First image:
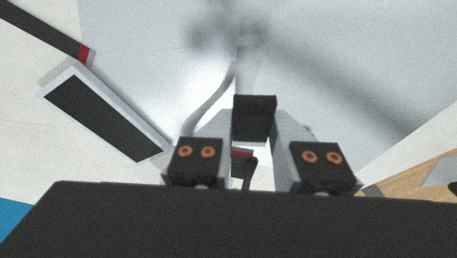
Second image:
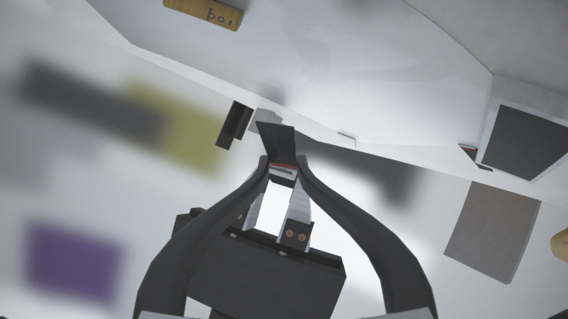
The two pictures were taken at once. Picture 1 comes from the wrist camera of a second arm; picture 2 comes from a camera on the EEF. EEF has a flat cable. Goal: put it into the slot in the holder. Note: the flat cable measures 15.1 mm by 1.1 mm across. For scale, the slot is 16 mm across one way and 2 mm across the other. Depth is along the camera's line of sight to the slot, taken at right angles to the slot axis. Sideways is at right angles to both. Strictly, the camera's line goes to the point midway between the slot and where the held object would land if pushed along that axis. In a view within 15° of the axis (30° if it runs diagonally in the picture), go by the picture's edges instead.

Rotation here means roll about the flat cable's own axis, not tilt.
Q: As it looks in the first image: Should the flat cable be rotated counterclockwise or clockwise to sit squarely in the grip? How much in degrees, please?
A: clockwise, 12°
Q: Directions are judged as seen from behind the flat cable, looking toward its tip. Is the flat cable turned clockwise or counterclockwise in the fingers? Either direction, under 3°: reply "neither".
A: clockwise
